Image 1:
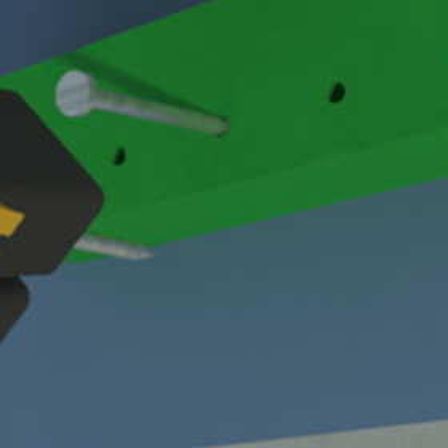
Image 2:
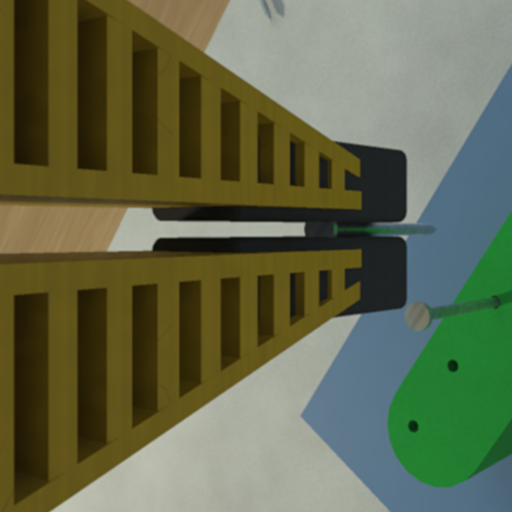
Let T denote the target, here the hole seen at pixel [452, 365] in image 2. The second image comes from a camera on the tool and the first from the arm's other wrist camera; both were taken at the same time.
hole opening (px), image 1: (335, 92)
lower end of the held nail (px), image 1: (154, 254)
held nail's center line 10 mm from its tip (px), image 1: (89, 241)
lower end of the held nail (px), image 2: (435, 229)
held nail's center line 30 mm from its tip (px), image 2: (352, 229)
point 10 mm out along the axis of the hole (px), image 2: (423, 374)
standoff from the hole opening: 7.3 mm
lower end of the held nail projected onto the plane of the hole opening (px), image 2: (456, 229)
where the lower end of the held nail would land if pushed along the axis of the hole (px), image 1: (192, 257)
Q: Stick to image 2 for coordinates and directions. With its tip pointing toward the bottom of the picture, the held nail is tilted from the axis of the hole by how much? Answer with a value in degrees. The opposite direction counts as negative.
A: -1.3
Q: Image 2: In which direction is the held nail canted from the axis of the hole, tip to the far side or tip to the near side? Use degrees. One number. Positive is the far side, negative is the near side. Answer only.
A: 8.3
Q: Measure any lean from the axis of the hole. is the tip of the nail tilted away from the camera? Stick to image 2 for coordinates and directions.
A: yes
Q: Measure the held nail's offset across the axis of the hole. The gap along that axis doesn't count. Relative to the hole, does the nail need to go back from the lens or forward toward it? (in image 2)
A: Back from the lens, 5.2 mm.
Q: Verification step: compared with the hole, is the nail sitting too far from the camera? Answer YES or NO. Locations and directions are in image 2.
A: NO
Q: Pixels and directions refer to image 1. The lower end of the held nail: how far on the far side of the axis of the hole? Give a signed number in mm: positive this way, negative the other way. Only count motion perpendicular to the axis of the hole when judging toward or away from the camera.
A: 14.6
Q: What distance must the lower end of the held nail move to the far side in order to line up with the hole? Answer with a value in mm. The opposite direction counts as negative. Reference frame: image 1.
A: -14.6
